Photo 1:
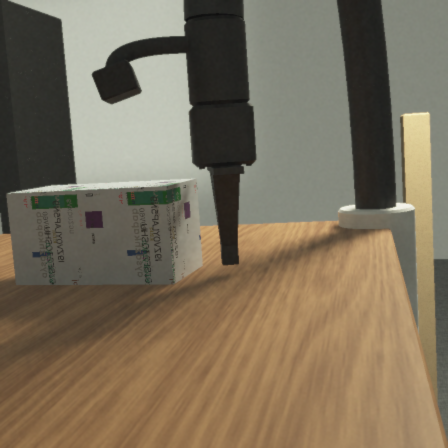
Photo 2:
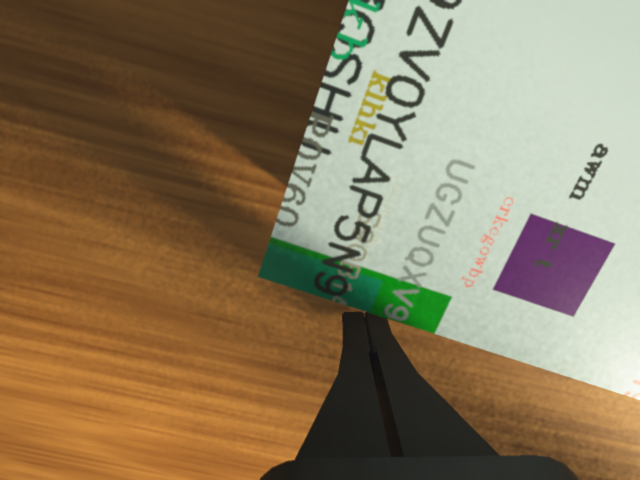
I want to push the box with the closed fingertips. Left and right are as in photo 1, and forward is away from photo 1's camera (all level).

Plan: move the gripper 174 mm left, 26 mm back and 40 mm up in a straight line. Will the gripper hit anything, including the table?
Yes.
